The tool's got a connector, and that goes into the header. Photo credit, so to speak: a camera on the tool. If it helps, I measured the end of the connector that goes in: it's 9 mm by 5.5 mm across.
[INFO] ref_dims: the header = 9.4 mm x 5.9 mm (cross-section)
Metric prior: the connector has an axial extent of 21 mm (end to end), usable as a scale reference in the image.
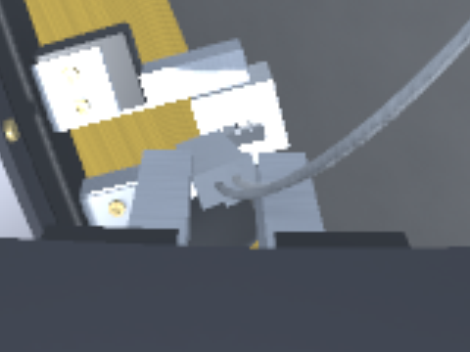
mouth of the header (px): (244, 133)
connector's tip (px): (201, 149)
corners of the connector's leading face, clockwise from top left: (174, 144), (218, 128), (227, 153), (183, 170)
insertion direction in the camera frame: [-0.02, -0.39, 0.92]
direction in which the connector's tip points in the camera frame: [-0.22, -0.22, 0.95]
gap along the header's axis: 25.5 mm
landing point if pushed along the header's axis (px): (199, 100)
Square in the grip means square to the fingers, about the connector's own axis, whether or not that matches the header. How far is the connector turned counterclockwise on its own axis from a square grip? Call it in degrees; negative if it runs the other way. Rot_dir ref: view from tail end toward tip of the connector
19
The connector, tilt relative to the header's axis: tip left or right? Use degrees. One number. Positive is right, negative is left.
-12
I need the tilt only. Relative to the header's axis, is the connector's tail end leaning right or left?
right
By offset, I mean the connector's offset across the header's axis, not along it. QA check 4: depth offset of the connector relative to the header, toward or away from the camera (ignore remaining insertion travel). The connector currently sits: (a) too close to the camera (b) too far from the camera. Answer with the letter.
a
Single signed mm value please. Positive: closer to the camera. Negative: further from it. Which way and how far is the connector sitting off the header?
9.2
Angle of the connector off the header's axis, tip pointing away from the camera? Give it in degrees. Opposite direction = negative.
9
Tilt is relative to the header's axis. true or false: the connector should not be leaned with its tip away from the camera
true
